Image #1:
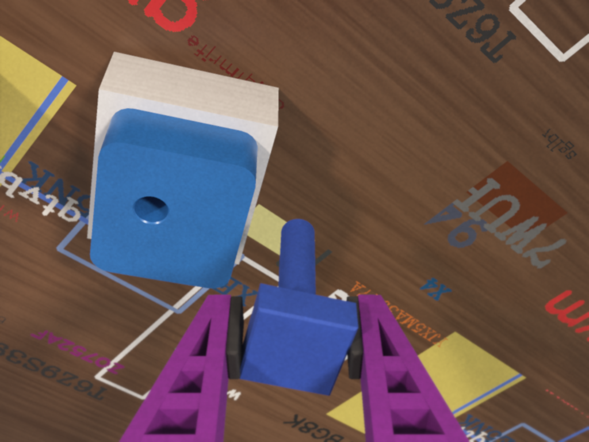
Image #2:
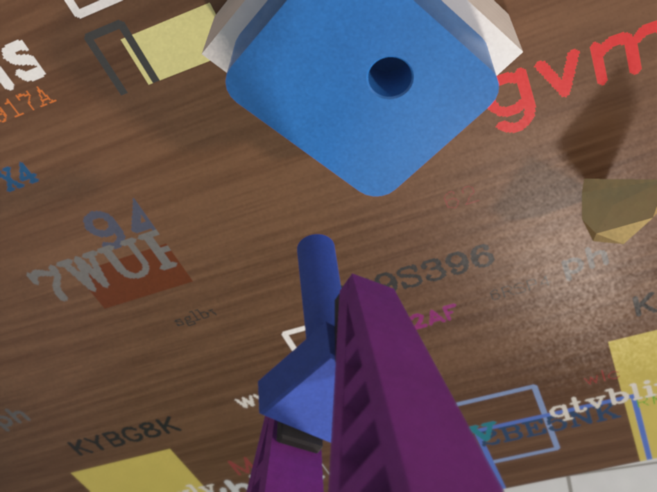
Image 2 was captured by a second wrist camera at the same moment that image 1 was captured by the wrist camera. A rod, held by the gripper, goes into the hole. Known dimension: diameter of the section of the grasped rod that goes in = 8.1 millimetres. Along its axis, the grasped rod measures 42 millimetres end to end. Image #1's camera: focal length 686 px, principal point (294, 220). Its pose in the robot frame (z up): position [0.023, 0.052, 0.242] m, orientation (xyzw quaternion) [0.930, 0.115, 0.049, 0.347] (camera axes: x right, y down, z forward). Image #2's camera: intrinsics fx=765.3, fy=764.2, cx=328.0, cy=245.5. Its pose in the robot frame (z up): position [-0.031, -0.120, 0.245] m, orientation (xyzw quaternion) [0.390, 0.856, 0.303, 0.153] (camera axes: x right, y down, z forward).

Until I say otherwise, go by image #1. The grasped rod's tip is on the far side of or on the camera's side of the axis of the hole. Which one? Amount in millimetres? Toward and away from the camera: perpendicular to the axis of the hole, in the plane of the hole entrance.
Camera's side, 7.5 mm

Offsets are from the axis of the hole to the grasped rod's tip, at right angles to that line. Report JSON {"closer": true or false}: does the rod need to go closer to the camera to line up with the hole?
{"closer": false}

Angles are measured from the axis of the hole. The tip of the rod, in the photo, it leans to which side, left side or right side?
right

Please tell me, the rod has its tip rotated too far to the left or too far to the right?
Too far to the right.

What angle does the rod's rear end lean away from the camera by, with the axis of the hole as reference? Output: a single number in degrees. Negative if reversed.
-7

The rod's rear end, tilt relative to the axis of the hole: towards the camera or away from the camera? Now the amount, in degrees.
Towards, 7°
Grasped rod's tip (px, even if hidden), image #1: (297, 231)
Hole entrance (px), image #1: (151, 210)
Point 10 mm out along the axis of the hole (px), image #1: (145, 236)
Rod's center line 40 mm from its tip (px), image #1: (295, 348)
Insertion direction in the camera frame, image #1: [-0.01, -0.66, 0.75]
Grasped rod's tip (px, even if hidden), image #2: (315, 246)
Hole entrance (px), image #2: (390, 78)
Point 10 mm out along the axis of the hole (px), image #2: (392, 103)
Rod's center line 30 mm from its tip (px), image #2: (329, 352)
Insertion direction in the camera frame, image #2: [0.02, -0.64, 0.77]
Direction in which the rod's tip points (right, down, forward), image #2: [-0.10, -0.66, 0.74]
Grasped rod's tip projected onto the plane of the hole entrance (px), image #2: (317, 216)
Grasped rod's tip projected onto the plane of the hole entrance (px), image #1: (297, 203)

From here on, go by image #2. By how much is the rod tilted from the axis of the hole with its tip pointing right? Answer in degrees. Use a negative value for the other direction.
-7

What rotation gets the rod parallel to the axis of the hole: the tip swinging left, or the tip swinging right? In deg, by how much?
Right, 7°

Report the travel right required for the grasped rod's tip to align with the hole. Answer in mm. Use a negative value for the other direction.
+15.2

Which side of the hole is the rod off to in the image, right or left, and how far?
Left, 15.2 mm

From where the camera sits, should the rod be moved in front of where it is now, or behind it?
in front
